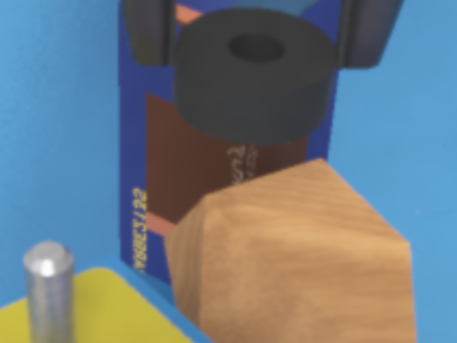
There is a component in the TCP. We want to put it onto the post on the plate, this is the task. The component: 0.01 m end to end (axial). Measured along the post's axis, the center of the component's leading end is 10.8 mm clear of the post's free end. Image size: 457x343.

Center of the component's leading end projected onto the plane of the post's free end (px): [246, 155]
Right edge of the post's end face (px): [64, 251]
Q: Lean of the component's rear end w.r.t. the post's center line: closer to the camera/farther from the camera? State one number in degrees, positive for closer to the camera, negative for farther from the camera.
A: 0
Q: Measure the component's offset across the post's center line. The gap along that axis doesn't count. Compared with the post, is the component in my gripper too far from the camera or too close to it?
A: It's too far from the camera.
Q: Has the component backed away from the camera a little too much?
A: Yes
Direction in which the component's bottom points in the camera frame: [-0.05, 0.66, 0.75]
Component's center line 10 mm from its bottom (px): [256, 48]
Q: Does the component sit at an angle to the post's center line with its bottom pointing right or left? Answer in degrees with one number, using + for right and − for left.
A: -2
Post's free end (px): [48, 251]
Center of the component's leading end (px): [250, 101]
